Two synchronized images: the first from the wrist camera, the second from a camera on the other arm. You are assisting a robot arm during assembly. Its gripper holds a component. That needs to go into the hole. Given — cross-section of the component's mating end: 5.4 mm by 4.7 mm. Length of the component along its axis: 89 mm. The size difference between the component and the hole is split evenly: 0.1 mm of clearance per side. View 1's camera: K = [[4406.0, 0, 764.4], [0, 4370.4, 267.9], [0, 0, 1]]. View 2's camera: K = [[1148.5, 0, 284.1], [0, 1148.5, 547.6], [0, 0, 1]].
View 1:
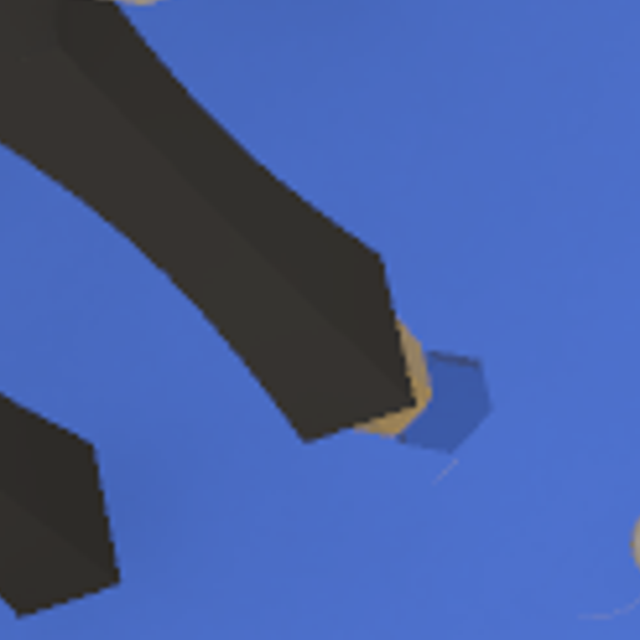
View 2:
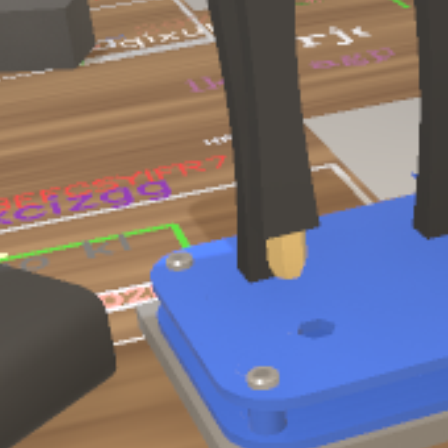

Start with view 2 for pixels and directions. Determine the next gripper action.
Move the component 3.1 mm right and 1.1 mm to the far side. Then slide it straight in.
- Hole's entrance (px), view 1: (439, 401)
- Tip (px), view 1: (392, 398)
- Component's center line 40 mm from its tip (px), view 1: (43, 50)
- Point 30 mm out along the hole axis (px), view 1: (212, 166)
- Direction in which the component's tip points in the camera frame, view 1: [0.26, 0.36, 0.90]
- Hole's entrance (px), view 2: (316, 328)
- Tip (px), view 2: (289, 273)
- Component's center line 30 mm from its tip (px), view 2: (267, 34)
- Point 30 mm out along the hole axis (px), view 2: (300, 108)
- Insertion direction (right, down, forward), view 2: [0.08, 0.77, 0.63]
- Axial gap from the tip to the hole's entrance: 9.1 mm
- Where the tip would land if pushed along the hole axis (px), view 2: (294, 334)
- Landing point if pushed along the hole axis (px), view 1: (454, 460)
